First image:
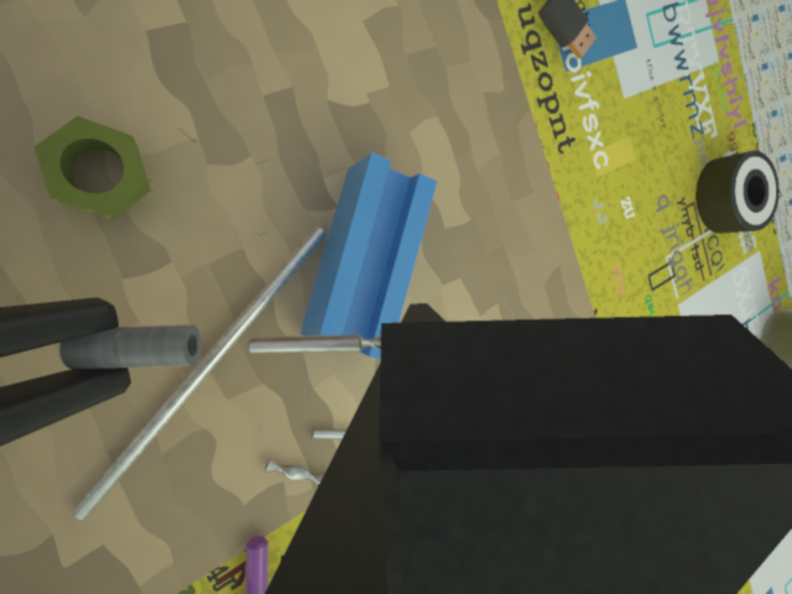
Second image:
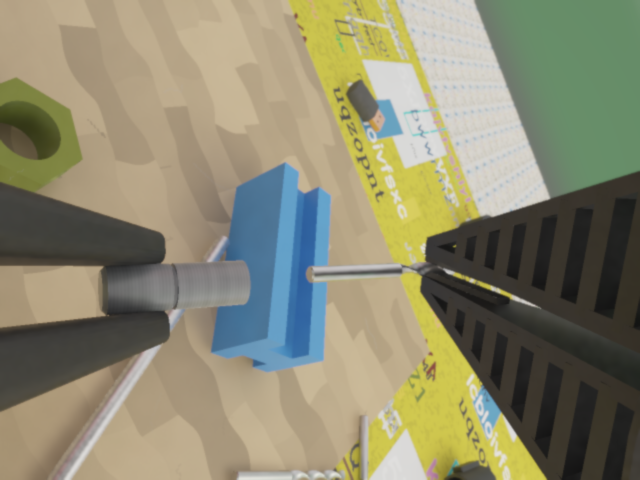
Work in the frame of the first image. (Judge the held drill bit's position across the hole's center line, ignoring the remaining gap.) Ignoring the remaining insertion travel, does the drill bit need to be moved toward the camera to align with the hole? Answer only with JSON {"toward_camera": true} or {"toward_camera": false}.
{"toward_camera": false}
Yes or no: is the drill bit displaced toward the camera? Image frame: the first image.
Yes
